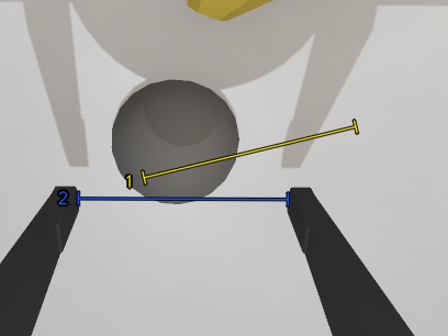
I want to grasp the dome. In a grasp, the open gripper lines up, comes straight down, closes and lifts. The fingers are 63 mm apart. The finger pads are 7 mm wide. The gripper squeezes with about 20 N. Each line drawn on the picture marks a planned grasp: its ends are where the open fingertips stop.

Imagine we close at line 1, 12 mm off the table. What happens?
A finger hits the dome on the way in.
